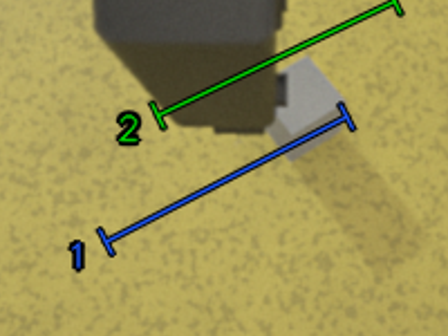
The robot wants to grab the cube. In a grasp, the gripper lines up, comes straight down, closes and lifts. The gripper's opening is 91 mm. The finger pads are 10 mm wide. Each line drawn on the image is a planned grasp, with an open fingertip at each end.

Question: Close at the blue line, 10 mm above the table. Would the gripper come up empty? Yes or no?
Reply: Yes
